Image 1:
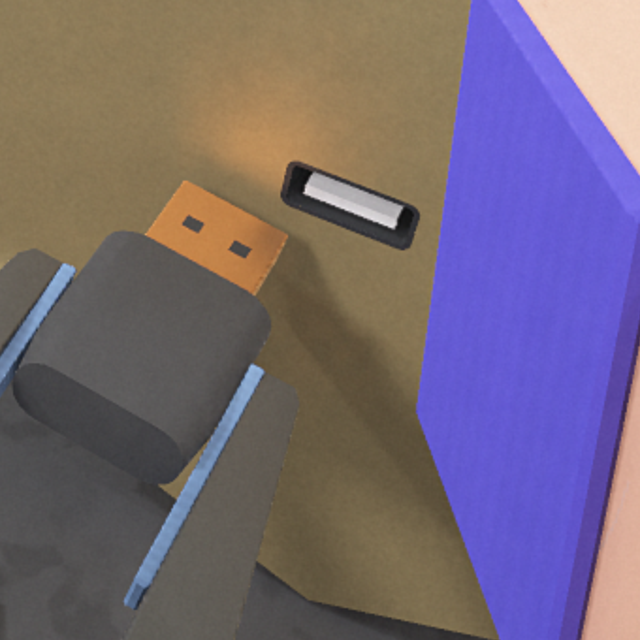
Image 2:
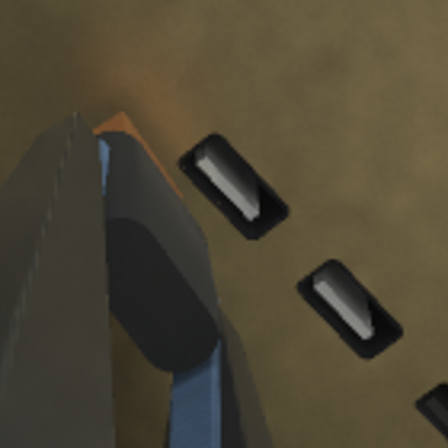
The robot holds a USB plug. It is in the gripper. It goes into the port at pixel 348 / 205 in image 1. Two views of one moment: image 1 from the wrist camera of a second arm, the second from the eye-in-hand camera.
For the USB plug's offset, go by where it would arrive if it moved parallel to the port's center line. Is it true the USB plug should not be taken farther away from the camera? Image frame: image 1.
Yes
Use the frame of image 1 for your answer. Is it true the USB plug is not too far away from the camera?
No
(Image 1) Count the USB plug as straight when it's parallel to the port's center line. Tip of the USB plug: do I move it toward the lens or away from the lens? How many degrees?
Toward the lens, 6°
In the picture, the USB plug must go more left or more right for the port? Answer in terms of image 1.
More right
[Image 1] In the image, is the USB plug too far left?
Yes
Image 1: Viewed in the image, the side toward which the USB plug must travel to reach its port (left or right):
Right
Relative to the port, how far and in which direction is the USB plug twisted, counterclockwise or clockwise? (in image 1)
It's twisted 8° clockwise.
